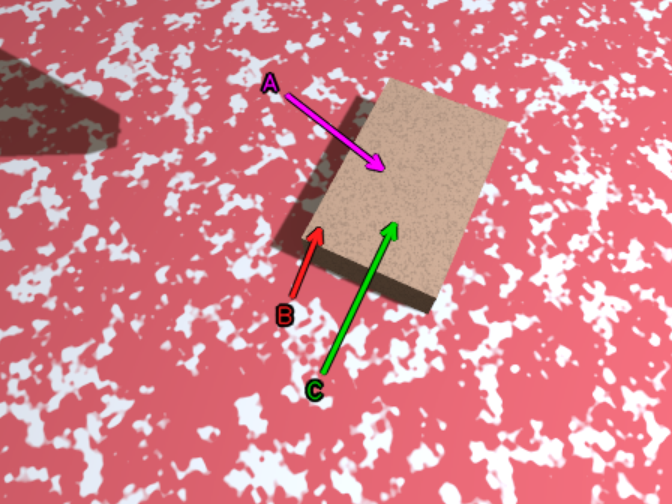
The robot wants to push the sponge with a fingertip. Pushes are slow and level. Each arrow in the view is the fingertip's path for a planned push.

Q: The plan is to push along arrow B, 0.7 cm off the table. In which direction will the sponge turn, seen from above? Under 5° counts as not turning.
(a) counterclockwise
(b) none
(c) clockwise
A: c
